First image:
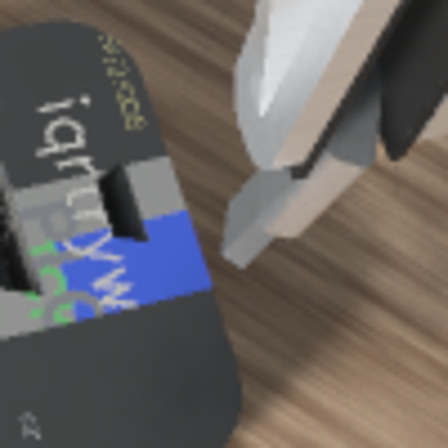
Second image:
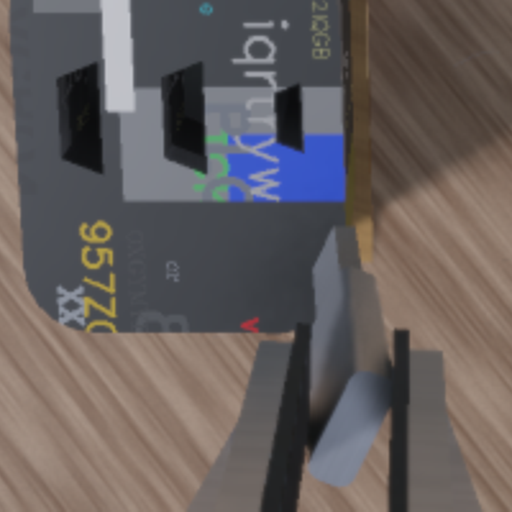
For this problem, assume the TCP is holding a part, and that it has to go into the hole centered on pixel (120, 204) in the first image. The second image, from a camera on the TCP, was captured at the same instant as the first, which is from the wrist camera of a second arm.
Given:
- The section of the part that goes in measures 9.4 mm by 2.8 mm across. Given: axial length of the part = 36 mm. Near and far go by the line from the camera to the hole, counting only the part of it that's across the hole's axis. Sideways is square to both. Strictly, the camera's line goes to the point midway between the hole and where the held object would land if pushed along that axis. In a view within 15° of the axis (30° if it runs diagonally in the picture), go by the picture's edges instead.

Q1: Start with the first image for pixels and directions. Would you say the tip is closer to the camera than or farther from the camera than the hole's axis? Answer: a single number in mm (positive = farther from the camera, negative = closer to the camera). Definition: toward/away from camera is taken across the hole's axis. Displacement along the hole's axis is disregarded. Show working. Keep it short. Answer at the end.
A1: The first image: tip at [234, 232], hole at [120, 204]
The second image: tip at [332, 250], hole at [289, 117]
Let g be the gap along the axis, d the offset away from the first image's camera, and s the offset to the right in the first image
s ≈ 14.0 mm
In the first image it looks 3.5 mm out along the axis: 0.39 g + 0.92 d - 0.06 s = 3.5
In the second image it looks 15.8 mm out along the axis: 0.42 g - 0.77 d + 0.47 s = 15.8
Solving: g = 17.2 mm, d = -2.6 mm
Answer: -2.6

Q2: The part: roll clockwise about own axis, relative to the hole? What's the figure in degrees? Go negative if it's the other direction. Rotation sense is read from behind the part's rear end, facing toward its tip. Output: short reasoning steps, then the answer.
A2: Across its tip, its midline runs from [224, 229] to [245, 235]
Matched to the hole, that would run from [225, 234] to [244, 230]
So it's rolled about 27° clockwise
Answer: 27

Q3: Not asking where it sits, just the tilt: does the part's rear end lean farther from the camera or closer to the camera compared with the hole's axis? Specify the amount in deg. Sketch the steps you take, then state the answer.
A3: Tip at [234, 232]
30 mm back along its center line: [333, 130]
If it were straight, that would be at [300, 137]
The difference has a component of 24.5 px farther from the camera
At about 8.26 px/mm, that's 24.5 / 8.26 = 3.0 mm
Its rear end leans asin(3.0 / 30) = 6° that way, so its tip points closer to the camera
Answer: 6° farther

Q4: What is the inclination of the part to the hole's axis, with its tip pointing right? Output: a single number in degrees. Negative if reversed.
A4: -5

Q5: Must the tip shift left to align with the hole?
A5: yes

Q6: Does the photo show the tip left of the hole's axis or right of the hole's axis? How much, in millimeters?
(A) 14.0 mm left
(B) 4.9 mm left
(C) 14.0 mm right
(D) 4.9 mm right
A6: C

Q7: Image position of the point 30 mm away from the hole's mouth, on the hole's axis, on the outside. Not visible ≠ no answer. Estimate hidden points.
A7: [167, 114]

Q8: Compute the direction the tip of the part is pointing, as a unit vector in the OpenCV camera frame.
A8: [-0.18, 0.45, 0.88]

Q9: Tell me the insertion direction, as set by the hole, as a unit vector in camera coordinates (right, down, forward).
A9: [-0.05, 0.42, 0.90]

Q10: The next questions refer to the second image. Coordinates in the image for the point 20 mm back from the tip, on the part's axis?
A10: [342, 337]

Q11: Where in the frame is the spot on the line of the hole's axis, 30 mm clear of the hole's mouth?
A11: [263, 217]

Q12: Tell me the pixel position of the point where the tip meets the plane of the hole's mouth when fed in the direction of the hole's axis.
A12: [340, 190]

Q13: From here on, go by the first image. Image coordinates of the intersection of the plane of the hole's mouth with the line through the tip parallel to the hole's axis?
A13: [203, 276]
